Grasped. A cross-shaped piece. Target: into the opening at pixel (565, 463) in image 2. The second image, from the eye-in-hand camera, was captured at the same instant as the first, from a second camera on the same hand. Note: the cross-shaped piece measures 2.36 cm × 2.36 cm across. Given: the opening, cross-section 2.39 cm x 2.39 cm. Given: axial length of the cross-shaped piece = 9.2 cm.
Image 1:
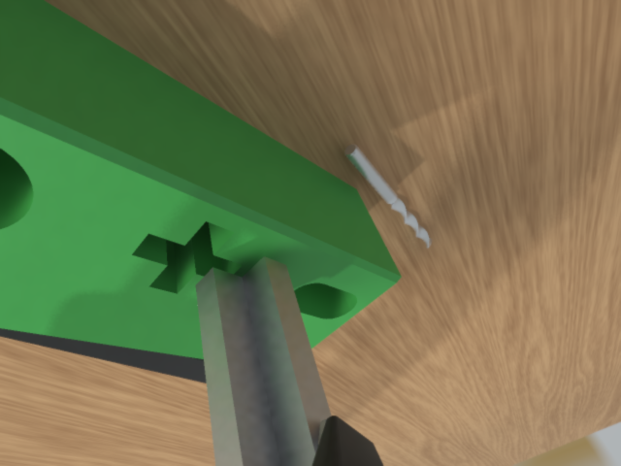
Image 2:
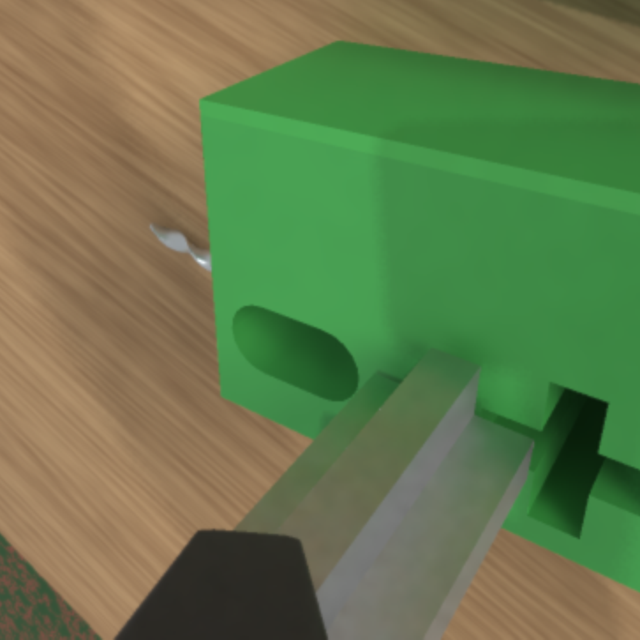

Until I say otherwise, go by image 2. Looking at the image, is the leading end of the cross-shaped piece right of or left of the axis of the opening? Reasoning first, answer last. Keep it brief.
Tip at (450, 419), opening at (565, 463)
Gap along the axis ≈ 1.6 mm
Pushed straight in, it lands at (455, 412)
Its miss has a component of 119.8 px left
Scale that way ≈ 7.84 px/mm
Offset = 119.8 / 7.84 = 15.3 mm
Answer: Left
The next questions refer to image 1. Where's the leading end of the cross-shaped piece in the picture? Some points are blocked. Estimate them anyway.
(244, 285)
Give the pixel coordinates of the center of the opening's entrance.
(190, 260)
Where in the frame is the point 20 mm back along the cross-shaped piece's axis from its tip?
(259, 357)
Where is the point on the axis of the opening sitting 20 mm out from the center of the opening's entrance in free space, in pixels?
(198, 337)
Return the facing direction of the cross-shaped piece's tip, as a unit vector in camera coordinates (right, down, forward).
[-0.27, -0.71, 0.65]
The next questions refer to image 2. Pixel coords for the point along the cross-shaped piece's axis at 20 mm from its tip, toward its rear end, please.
(383, 513)
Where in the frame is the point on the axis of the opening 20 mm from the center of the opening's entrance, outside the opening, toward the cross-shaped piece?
(511, 571)
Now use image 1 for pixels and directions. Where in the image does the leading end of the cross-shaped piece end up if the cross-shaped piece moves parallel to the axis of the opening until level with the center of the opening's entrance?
(243, 280)
